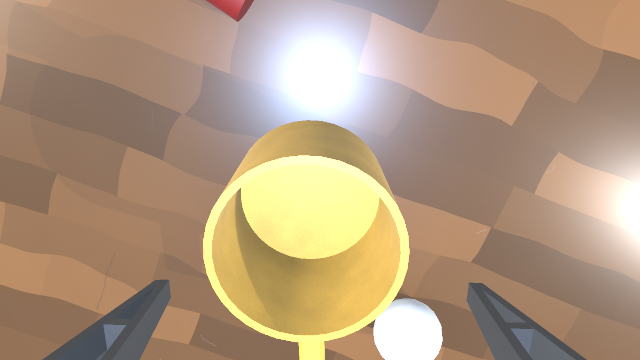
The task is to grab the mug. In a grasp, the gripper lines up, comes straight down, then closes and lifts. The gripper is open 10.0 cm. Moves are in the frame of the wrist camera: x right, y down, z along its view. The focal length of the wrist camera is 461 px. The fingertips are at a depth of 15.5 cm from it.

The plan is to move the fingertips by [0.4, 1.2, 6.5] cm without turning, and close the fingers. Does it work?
Yes.

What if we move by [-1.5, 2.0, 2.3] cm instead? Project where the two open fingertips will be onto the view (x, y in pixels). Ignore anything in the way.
[150, 325] and [409, 328]

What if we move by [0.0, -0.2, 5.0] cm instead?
[206, 257] and [431, 259]
